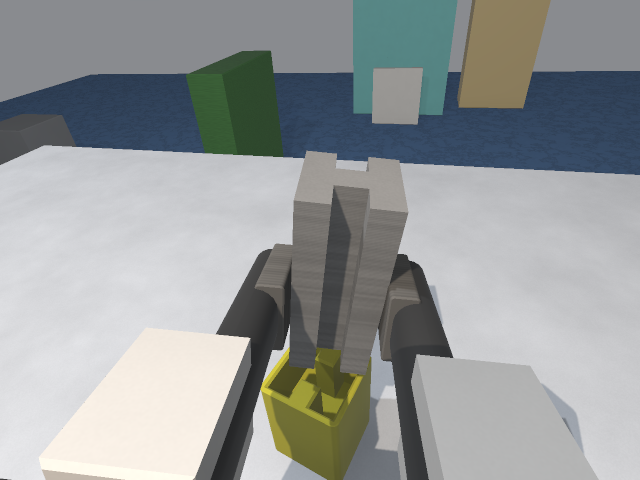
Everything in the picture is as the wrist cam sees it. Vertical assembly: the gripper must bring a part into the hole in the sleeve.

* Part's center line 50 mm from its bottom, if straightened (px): (323, 239)
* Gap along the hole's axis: 13.3 mm
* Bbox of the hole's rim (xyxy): [267, 336, 364, 414]
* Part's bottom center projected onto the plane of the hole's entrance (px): (330, 359)

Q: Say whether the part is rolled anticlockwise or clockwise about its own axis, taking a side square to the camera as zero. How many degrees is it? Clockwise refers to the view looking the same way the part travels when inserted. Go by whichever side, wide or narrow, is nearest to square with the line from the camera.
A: Anticlockwise, 3 degrees
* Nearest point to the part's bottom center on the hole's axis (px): (315, 351)
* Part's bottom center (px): (329, 338)

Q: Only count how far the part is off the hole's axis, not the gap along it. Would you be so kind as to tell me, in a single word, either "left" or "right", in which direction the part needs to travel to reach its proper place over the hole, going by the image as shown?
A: left

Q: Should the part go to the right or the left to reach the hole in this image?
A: The left

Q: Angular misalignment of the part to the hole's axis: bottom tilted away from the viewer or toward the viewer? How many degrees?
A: Away, 4 degrees
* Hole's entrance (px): (317, 371)

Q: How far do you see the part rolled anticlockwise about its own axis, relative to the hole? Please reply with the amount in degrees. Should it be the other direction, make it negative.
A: 24

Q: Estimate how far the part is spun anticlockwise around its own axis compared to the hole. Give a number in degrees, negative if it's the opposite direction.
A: 24

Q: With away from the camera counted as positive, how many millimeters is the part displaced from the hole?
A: 5.8 mm

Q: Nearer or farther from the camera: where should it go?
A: nearer
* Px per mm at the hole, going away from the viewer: 2.1
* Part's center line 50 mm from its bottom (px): (342, 245)
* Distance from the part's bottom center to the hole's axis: 8.4 mm
